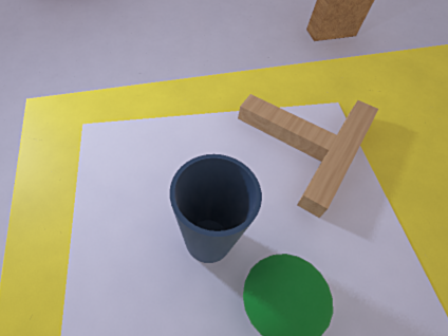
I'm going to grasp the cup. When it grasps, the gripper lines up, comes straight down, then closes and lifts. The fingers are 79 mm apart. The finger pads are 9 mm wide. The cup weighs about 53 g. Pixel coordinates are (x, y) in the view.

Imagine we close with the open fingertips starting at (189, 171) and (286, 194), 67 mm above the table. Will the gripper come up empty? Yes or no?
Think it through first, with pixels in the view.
Way in: clear.
The fingers overlap it by 32 mm from their tips.
They meet a corner or a slope.
That's too steep for friction to hold.
Answer: Yes
